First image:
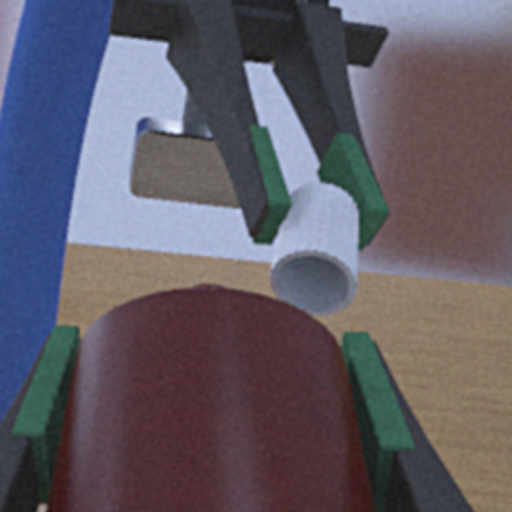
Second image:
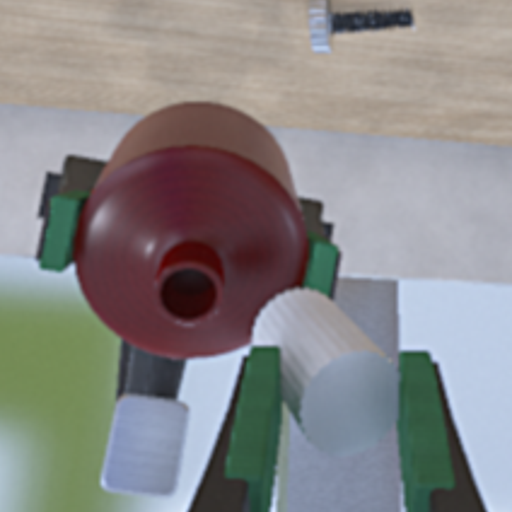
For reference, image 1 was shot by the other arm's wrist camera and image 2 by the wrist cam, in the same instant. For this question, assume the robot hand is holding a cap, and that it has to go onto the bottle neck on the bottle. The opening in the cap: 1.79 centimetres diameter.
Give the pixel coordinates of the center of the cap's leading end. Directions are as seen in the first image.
[312, 284]
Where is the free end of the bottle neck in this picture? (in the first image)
[208, 303]
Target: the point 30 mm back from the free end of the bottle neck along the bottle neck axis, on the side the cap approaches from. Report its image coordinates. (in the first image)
[208, 220]
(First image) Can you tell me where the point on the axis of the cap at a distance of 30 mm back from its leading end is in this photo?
[319, 217]
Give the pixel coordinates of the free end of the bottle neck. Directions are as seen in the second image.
[188, 294]
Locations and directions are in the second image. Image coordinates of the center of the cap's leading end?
[297, 332]
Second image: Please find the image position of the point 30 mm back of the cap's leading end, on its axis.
[349, 398]
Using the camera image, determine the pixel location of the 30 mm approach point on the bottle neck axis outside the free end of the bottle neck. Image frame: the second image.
[180, 371]
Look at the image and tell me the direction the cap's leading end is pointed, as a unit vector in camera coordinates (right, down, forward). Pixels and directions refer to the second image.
[-0.32, -0.17, 0.93]
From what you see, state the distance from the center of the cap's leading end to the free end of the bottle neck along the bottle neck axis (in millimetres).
4.4 mm
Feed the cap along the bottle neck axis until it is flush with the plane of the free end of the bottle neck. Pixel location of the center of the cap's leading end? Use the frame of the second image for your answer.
[295, 322]
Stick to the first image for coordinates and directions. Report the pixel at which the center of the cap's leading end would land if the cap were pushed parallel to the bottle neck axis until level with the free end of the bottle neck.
[314, 298]
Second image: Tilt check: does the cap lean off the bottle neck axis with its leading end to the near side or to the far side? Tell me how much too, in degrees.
far side, 5.7 degrees
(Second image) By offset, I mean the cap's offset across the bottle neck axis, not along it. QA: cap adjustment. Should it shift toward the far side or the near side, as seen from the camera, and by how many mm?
Near side, 9.1 mm
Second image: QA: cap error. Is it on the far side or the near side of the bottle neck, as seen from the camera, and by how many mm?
Far side, 9.1 mm
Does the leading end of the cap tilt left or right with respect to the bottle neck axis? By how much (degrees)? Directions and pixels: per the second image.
left, 14.1 degrees
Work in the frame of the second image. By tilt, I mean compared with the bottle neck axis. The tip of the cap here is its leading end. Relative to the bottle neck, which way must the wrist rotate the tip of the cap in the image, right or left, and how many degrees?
Right, 14.1 degrees
